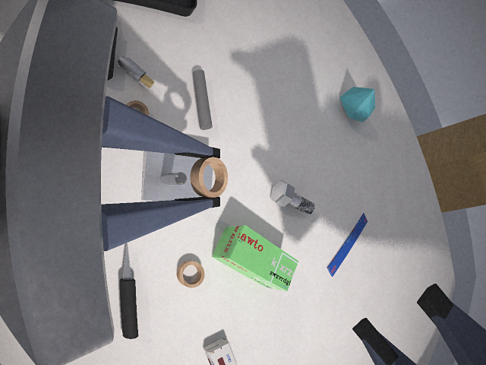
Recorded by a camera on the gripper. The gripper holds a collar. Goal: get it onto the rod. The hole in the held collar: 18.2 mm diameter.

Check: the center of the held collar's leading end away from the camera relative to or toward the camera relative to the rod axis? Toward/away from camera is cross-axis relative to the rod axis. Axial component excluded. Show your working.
Leading end at (204, 177), rod at (181, 178)
Gap along the axis ≈ 34.4 mm
Pushed straight on, it lands at (185, 178)
Its miss has a component of 4.3 px away from the camera
Scale that way ≈ 1.26 px/mm
Offset = 4.3 / 1.26 = 3.4 mm
Final answer: away
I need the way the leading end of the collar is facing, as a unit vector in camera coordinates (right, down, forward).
[-0.76, 0.00, 0.64]
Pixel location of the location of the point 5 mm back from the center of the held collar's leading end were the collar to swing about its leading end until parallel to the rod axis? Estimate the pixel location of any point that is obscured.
(208, 177)
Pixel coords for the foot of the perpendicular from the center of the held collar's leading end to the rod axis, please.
(200, 177)
